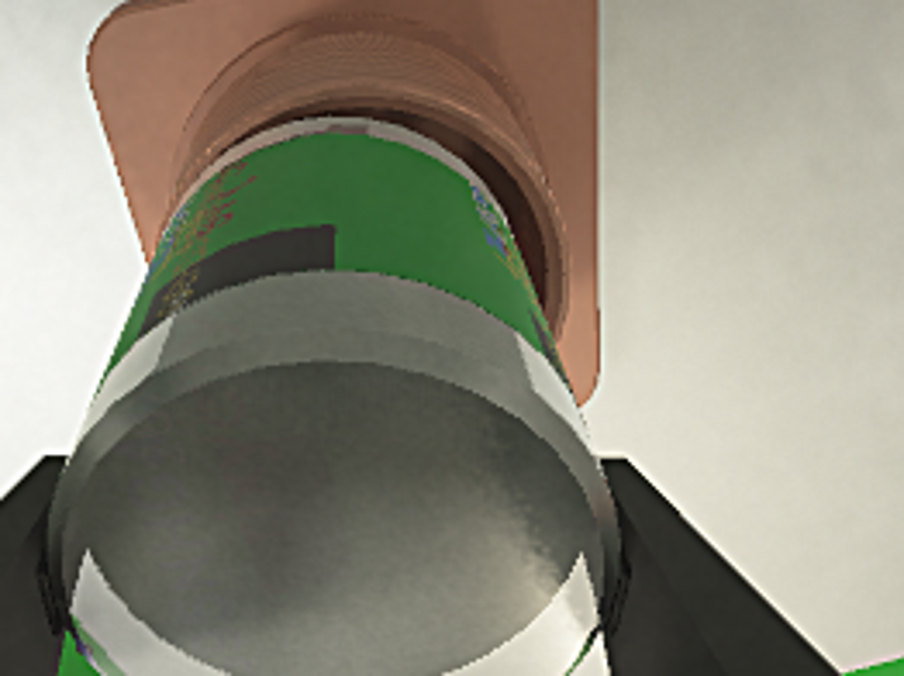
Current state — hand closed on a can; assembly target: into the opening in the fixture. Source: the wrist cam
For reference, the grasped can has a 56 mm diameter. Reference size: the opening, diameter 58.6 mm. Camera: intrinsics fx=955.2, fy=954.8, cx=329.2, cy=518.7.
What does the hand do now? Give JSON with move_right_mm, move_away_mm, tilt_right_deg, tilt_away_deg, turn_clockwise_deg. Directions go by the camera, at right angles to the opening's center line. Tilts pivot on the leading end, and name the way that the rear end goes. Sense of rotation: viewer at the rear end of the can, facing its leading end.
{"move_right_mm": 3.5, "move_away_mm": 1.4, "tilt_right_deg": 1, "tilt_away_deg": 2, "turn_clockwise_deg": 0}
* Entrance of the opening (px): [360, 307]
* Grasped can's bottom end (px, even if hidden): [338, 303]
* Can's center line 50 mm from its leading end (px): [334, 488]
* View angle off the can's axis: 24°
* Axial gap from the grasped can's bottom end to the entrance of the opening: 1.1 mm
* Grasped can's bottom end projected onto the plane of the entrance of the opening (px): [338, 299]
